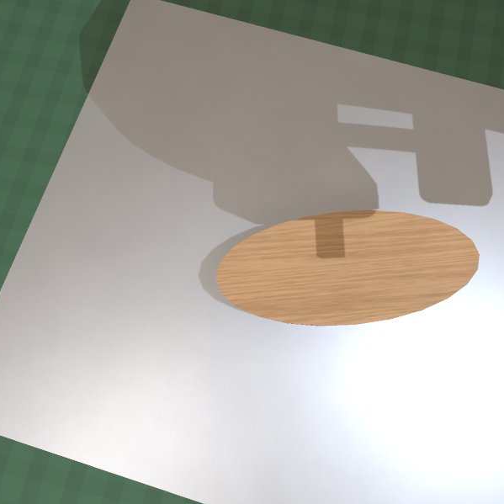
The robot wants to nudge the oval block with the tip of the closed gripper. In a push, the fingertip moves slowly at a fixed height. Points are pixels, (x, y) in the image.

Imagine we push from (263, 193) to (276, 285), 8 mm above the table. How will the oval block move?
It slides, and turns counterclockwise by about 30° (seen from above).
